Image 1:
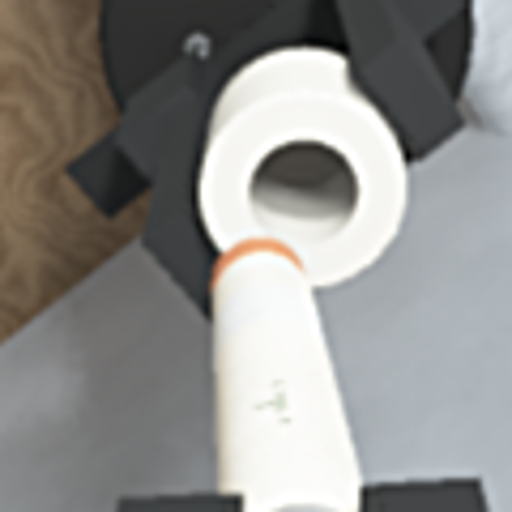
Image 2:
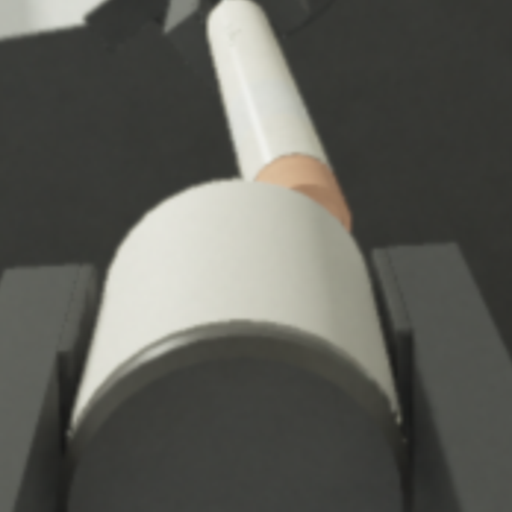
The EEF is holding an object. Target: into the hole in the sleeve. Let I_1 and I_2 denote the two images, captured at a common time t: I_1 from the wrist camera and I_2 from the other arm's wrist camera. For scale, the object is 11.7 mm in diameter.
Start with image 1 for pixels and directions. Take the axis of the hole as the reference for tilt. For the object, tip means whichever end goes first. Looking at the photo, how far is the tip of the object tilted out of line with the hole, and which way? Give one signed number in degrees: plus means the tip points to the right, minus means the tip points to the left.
-3°
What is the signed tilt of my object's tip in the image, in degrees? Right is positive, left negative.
-3°
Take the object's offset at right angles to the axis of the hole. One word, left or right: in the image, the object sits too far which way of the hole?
left
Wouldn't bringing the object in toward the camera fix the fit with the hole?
Yes
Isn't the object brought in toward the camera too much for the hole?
No
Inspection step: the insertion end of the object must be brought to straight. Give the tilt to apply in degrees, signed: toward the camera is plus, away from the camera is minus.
6°
